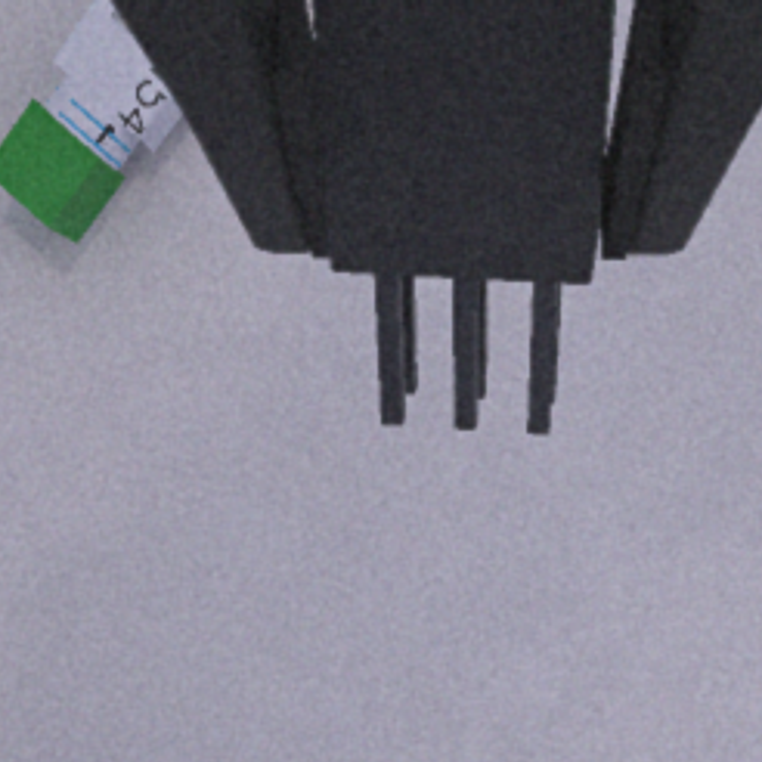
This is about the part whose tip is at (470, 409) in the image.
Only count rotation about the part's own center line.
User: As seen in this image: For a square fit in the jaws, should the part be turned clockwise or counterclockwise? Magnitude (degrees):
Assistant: 7.4° counterclockwise
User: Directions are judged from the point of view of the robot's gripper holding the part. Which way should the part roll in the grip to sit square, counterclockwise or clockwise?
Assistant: counterclockwise
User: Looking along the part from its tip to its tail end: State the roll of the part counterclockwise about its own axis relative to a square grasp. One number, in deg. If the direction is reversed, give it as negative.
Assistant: 7.4
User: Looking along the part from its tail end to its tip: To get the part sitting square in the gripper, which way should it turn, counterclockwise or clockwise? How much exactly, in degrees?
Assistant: 7.4° counterclockwise
